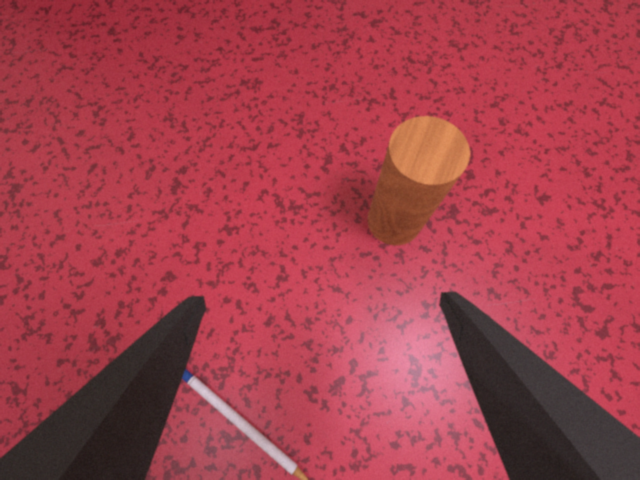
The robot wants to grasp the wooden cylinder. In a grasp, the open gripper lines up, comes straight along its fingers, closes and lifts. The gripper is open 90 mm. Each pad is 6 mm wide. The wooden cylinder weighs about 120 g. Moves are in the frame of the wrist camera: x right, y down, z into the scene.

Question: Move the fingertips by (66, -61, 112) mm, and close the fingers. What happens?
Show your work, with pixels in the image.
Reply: Open fingertips: (351, 187) and (479, 184)
Their height above the table: 74 mm
Way in: clear.
The fingers overlap it by 30 mm from their tips.
Width at the pads: 47 mm
Once gripped, the pads press on it about 10° from head-on.
Weight: about 120 g
Center of mass: (408, 191)
The pads can hold that.
Answer: It's held firmly, and lifts cleanly.

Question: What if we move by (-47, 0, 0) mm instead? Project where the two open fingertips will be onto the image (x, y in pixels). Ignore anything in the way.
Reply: (83, 302) and (317, 298)

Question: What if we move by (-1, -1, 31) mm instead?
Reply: (225, 288) and (415, 285)
